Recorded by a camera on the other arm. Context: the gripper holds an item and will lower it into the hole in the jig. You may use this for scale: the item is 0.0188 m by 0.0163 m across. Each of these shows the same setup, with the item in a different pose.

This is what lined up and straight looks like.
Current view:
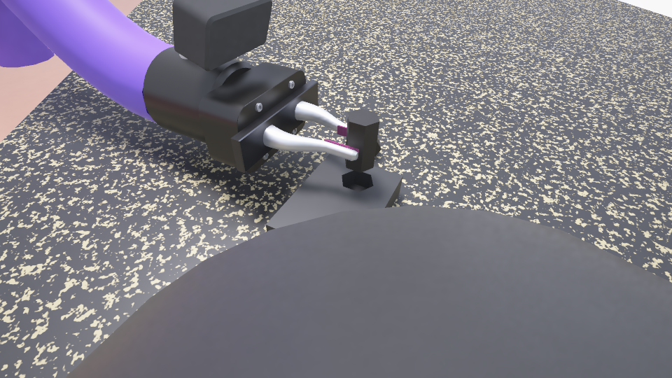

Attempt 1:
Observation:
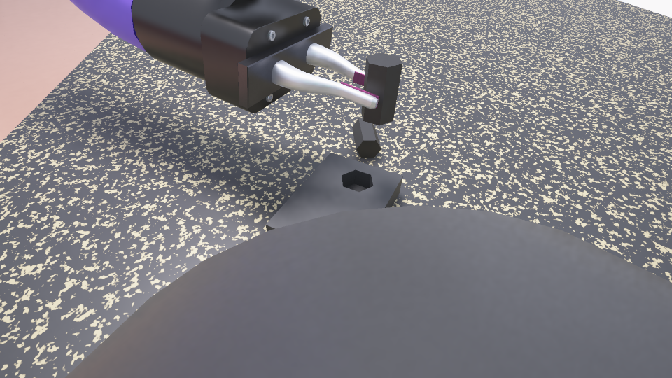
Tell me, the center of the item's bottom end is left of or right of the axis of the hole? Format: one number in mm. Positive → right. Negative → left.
7.4
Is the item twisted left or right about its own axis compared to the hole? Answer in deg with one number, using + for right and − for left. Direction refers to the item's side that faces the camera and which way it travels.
0
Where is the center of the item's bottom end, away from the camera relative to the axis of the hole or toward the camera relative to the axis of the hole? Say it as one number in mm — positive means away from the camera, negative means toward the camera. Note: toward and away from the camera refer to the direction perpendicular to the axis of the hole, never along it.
3.3
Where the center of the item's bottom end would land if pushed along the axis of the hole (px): (369, 178)

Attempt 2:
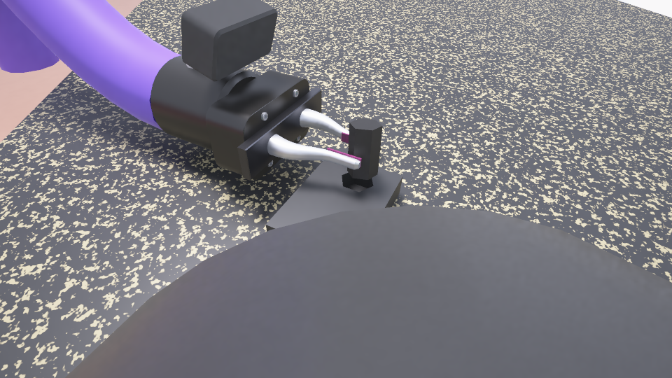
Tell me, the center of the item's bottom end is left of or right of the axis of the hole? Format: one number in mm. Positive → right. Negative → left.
2.6
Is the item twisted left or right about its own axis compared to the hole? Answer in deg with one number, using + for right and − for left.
15
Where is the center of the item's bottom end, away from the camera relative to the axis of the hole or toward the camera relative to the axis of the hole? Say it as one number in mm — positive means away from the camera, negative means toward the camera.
-1.1
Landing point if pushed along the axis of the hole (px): (361, 182)
